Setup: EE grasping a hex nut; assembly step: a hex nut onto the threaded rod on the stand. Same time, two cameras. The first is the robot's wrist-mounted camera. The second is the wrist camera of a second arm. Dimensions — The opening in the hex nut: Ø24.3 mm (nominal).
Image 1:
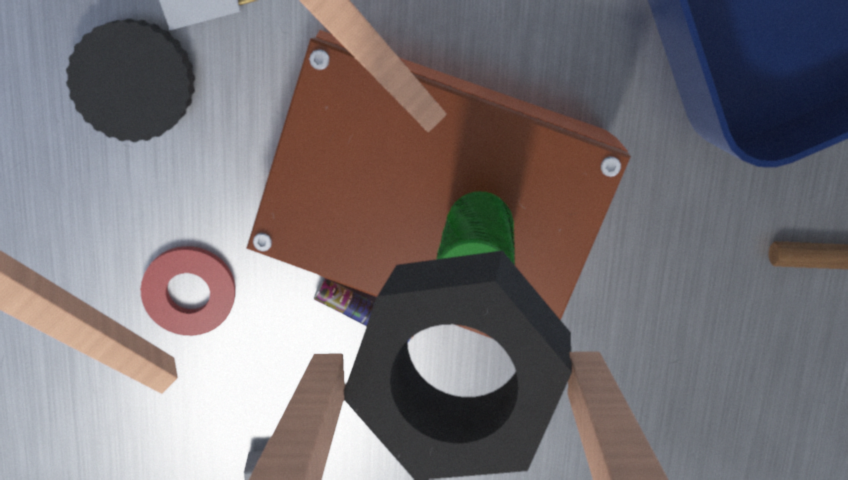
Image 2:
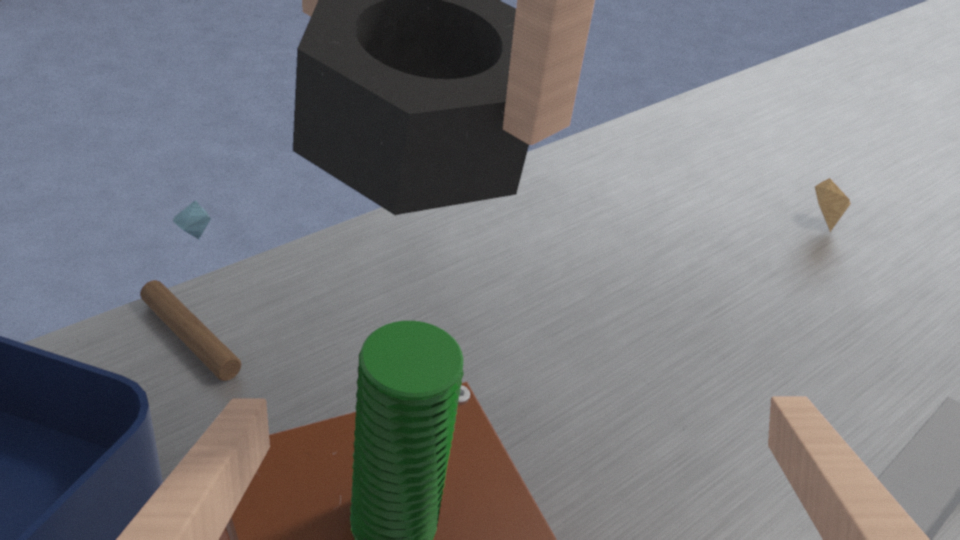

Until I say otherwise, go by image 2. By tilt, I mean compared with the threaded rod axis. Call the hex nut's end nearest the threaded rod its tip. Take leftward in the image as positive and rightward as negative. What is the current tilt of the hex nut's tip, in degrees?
3°
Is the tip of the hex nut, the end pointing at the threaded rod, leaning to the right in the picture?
No
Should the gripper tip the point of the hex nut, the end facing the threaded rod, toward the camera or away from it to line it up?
Toward the camera
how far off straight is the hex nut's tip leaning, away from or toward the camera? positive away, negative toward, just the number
+2°
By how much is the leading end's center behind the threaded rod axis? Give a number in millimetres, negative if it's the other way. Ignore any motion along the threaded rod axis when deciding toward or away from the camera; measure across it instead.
-4.1
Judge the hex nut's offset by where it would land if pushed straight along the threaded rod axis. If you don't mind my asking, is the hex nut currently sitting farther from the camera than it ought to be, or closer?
closer
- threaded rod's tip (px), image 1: (473, 280)
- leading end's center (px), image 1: (464, 343)
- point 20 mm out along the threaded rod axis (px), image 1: (471, 304)
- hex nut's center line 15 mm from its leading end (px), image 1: (456, 373)
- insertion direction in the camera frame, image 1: [0.09, -0.26, 0.96]
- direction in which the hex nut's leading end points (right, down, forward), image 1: [0.15, -0.27, 0.95]
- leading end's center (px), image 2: (414, 135)
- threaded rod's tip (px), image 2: (412, 355)
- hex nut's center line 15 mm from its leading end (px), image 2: (425, 64)
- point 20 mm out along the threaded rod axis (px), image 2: (419, 290)
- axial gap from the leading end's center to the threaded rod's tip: 61.3 mm
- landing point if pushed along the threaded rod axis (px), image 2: (392, 367)
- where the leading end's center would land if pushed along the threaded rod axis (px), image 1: (474, 260)
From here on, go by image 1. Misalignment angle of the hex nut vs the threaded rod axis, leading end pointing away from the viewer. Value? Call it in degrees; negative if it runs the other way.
-1
